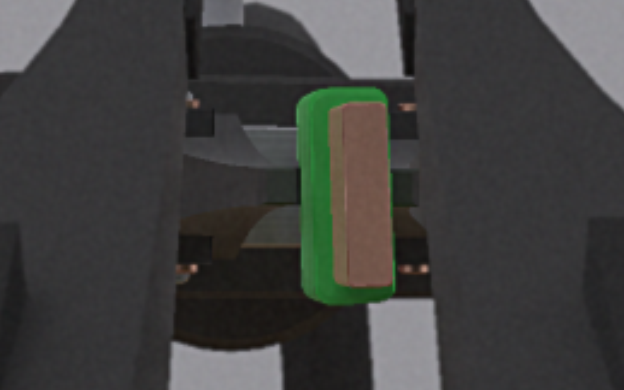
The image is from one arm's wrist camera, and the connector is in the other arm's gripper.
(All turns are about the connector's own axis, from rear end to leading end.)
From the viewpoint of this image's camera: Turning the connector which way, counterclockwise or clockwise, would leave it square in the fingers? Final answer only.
Clockwise
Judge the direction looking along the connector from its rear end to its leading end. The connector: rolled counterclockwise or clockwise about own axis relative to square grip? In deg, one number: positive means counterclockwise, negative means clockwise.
-2
